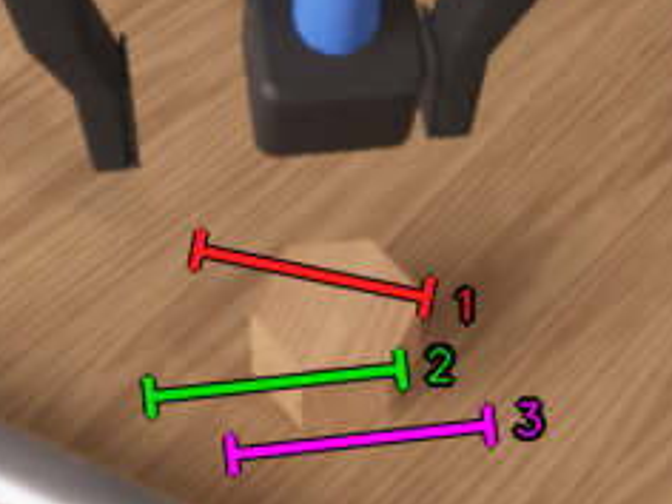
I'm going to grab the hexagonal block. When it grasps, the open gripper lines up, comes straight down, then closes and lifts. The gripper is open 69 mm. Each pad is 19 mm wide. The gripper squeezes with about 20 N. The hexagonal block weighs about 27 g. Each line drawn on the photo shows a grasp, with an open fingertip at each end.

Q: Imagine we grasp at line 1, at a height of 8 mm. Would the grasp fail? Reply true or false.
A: true
